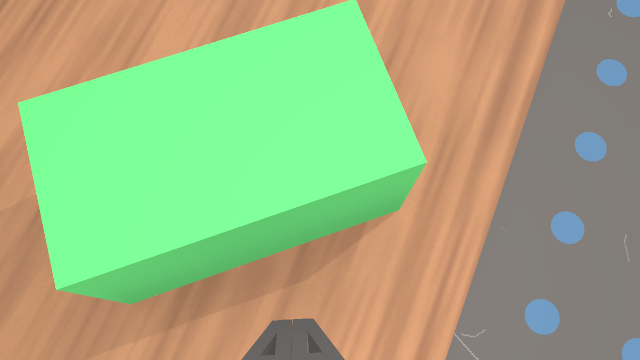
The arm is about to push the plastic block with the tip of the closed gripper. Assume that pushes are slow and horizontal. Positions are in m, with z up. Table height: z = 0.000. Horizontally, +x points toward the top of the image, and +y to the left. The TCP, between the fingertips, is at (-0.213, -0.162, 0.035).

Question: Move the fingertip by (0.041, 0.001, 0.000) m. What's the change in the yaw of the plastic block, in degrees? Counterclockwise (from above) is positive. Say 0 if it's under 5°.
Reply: 17

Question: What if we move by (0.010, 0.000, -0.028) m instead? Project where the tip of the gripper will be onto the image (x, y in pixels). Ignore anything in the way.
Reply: (299, 296)

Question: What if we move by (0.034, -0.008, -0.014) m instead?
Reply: (328, 205)

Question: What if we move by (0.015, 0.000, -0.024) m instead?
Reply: (298, 280)

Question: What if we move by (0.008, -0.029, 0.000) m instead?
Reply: (417, 298)
